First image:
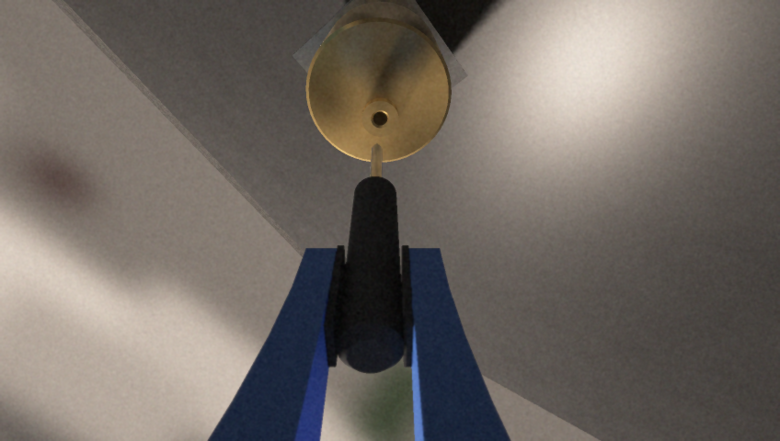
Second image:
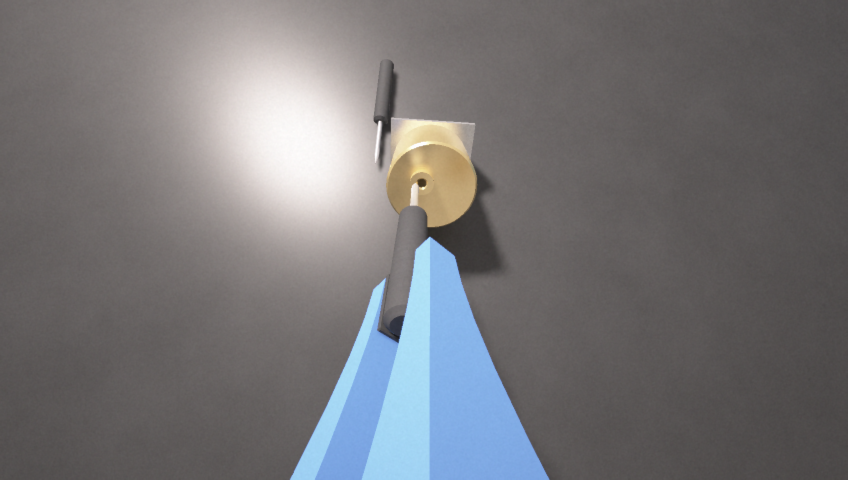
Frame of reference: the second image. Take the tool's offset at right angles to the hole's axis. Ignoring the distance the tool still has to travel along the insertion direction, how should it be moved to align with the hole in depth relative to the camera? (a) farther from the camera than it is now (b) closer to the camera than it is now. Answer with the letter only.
a

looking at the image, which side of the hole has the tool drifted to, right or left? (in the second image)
left
